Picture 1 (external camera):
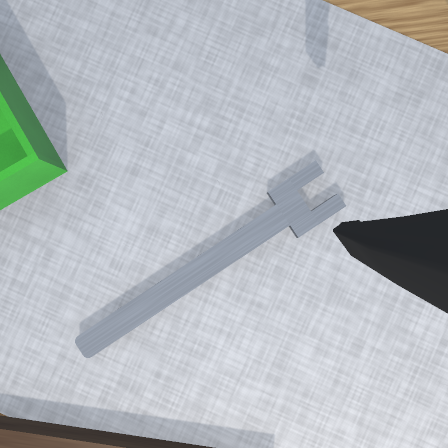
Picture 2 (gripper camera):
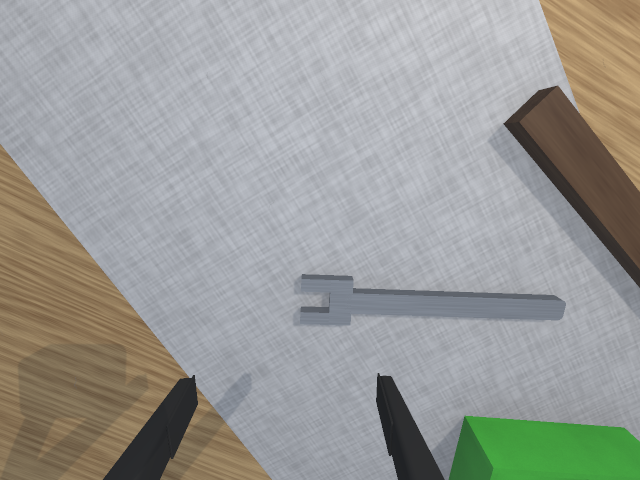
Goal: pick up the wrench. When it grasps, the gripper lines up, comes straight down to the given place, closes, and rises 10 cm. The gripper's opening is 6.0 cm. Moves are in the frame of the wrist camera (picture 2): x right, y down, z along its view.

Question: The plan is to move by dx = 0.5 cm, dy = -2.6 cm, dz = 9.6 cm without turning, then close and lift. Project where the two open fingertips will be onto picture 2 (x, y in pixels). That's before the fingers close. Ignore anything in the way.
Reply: (261, 278) and (358, 278)

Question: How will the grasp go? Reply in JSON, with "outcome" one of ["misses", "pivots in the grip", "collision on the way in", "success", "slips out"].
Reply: {"outcome": "success"}

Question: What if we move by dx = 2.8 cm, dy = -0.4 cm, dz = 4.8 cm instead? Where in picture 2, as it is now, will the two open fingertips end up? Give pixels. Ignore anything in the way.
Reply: (293, 336) and (419, 335)

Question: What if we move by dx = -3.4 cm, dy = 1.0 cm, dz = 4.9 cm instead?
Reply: (162, 364) and (288, 363)
